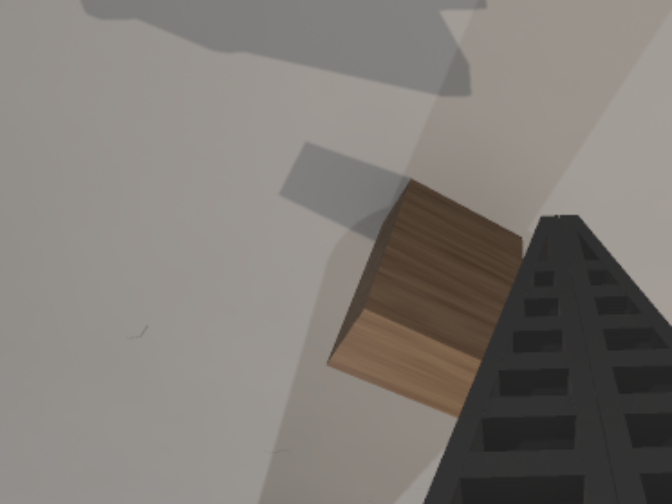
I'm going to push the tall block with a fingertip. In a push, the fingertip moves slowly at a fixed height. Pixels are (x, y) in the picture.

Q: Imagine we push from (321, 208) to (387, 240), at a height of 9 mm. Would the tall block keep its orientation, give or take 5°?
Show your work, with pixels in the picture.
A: In the picture, it goes mostly right.
The center of mass is at (443, 288). Projected to the push's height, it's at (450, 244).
The push's line passes below the center of mass.
Pushing right, below the center of mass, turns it counterclockwise.
Answer: No.
